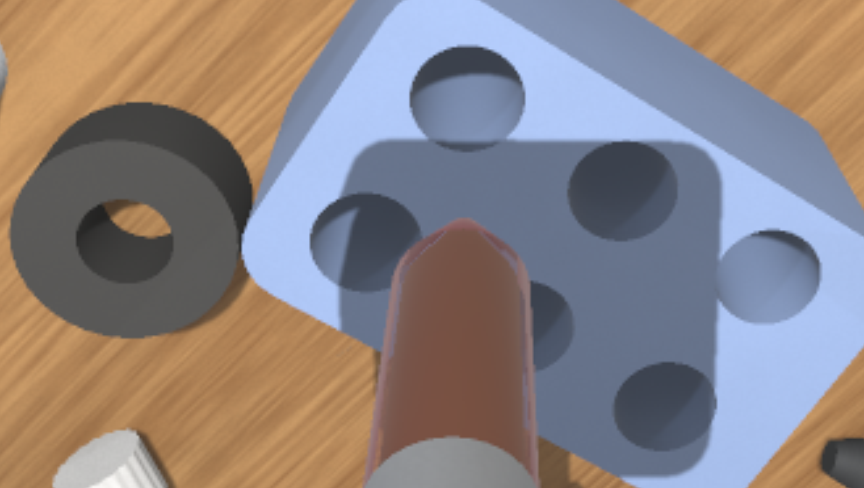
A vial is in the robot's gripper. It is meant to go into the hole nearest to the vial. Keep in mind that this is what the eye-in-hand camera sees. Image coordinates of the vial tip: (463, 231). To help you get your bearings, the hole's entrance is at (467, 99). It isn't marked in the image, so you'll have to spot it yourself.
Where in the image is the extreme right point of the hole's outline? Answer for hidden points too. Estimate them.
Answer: (525, 100)
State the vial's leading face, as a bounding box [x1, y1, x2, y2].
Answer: [447, 217, 479, 245]
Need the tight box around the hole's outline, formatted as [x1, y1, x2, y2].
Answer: [409, 45, 525, 151]
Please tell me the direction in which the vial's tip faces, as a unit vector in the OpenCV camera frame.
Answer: [-0.07, -0.32, 0.95]
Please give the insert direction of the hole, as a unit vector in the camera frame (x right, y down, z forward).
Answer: [-0.08, -0.32, 0.94]
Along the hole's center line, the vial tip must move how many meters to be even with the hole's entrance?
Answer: 0.0360 m
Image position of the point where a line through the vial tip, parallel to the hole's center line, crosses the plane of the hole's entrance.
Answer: (466, 124)
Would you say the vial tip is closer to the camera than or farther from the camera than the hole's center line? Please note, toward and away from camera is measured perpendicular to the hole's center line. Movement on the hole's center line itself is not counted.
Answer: Farther
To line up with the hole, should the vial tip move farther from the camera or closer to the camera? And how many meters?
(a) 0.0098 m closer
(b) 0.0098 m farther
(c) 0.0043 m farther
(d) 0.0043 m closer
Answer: d
